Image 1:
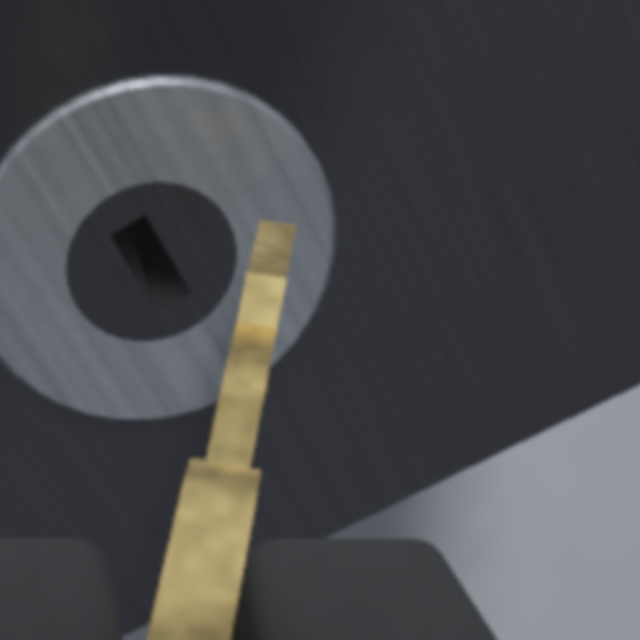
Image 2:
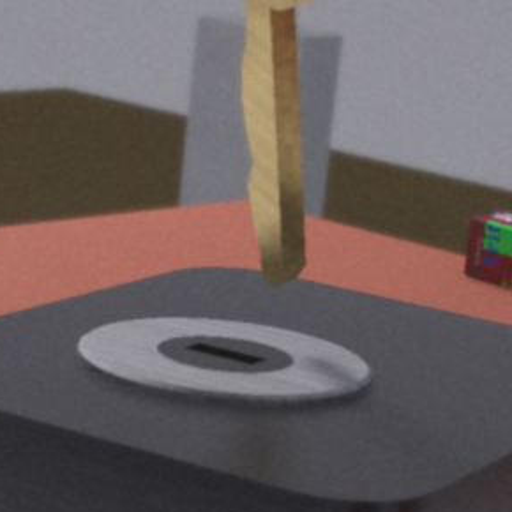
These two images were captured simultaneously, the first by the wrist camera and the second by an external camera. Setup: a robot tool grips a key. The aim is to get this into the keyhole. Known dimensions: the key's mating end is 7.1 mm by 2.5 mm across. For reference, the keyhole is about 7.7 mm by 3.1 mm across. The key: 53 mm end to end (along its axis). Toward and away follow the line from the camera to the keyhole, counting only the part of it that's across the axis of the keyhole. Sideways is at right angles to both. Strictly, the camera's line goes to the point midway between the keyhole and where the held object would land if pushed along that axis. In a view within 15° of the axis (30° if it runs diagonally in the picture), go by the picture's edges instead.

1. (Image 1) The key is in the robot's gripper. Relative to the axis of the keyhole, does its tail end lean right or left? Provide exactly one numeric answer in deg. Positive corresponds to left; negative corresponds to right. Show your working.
Leading end at (275, 235)
30 mm back along its center line: (213, 537)
If it were straight, that would be at (392, 454)
The difference has a component of 198.4 px left
At about 18.58 px/mm, that's 198.4 / 18.58 = 10.7 mm
Its tail end leans asin(10.7 / 30) = 21° that way, so its leading end points right
Answer: 21
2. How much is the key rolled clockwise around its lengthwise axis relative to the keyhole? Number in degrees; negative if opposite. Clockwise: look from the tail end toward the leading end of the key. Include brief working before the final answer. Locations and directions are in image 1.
Across its leading end, its midline runs from (257, 232) to (294, 237)
Matched to the keyhole, that would run from (259, 241) to (292, 229)
So it's rolled about 33° clockwise
Answer: 33
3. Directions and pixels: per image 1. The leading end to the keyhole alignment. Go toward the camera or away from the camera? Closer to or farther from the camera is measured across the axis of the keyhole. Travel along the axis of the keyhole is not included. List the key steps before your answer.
Image 1: leading end at (275, 235), keyhole at (150, 264)
Image 2: leading end at (278, 278), keyhole at (225, 354)
Let g be the gap along the axis, d the offset away from image 1's camera, and s the offset to the right in image 1
s ≈ 9.0 mm
In image 1 it looks 1.1 mm out along the axis: 0.43 g + 0.9 d - 0.09 s = 1.1
In image 2 it looks 7.9 mm out along the axis: 0.97 g - 0.14 d + 0.2 s = 7.9
Solving: g = 6.2 mm, d = -0.8 mm
Answer: away
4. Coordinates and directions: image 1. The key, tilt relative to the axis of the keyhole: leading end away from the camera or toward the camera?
toward
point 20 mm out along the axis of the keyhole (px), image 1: (192, 389)
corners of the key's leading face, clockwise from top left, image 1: (260, 220), (296, 225), (291, 250), (255, 245)
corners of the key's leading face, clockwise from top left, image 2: (262, 277), (285, 269), (295, 279), (272, 286)
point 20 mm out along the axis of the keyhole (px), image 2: (247, 146)
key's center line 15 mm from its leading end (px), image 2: (272, 142)
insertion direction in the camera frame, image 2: [-0.09, 0.96, 0.28]
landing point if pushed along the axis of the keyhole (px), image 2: (272, 339)
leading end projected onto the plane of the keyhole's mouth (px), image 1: (258, 202)
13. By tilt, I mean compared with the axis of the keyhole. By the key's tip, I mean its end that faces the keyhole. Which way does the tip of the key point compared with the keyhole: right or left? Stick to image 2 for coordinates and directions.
Right
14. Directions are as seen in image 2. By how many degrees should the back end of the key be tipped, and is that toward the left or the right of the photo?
8°, toward the right.
